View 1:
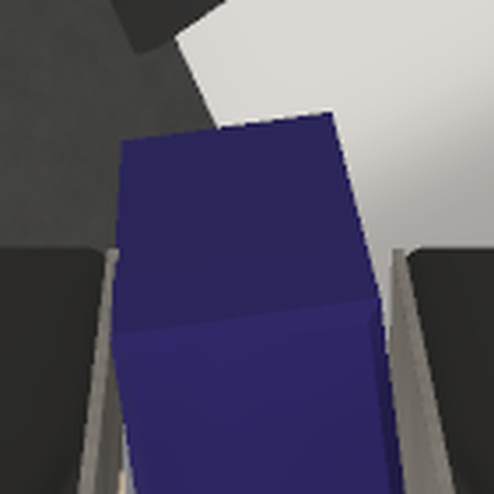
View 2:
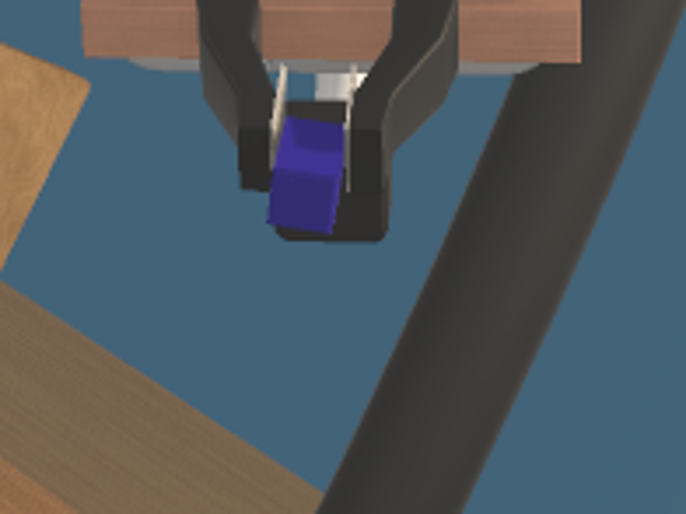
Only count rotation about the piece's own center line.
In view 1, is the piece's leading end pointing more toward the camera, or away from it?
away
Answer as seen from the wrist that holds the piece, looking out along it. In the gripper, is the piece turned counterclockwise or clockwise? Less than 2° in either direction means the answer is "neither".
counterclockwise
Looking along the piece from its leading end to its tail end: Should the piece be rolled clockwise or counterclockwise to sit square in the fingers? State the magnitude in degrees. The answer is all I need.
8° counterclockwise
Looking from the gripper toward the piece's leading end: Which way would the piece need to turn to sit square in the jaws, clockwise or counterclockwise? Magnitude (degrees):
8° clockwise
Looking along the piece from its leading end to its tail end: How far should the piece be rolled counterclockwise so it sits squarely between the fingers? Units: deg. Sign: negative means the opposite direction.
8
